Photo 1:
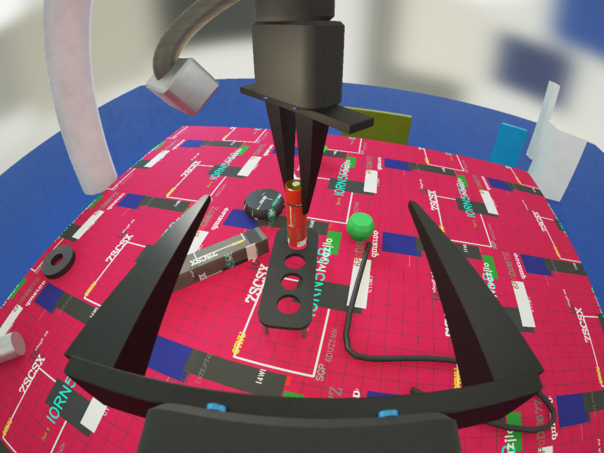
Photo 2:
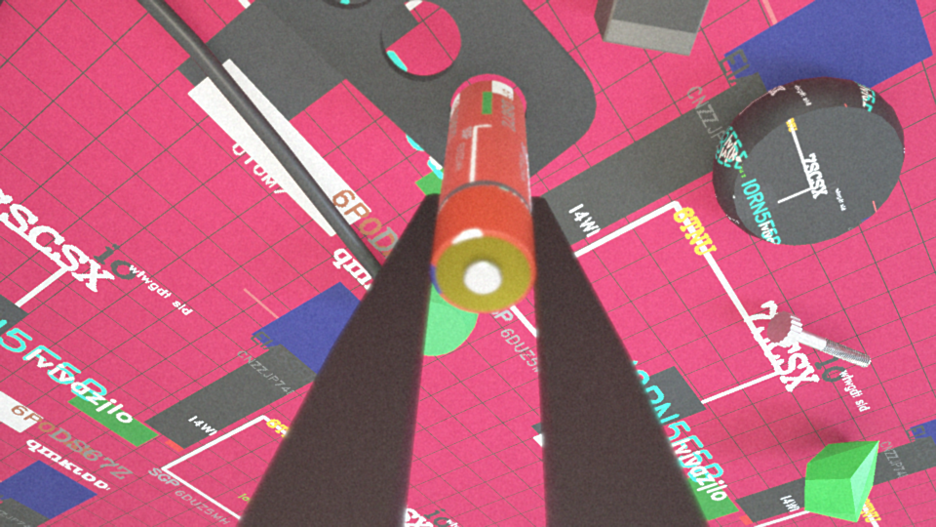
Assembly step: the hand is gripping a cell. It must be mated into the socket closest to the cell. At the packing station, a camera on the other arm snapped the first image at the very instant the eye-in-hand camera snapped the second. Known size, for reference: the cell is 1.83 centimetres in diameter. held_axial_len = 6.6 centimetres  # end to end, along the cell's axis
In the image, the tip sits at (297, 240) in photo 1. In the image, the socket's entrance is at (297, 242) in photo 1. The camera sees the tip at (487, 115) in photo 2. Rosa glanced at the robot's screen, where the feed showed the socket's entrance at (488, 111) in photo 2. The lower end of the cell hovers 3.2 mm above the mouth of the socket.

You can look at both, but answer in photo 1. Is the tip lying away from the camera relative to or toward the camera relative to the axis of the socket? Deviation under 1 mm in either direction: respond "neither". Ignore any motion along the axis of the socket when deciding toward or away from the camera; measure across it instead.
neither
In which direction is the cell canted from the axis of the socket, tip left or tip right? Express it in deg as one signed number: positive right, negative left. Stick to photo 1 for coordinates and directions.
0
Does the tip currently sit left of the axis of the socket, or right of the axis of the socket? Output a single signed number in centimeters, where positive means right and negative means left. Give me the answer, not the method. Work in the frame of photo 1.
-0.03
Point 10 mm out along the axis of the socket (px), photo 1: (297, 235)
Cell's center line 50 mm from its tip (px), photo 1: (296, 199)
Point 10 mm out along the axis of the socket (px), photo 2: (487, 128)
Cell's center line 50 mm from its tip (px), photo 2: (484, 226)
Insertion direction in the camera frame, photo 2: [0.04, -0.60, 0.80]
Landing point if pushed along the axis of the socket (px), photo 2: (487, 109)
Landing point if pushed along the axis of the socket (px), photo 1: (297, 243)
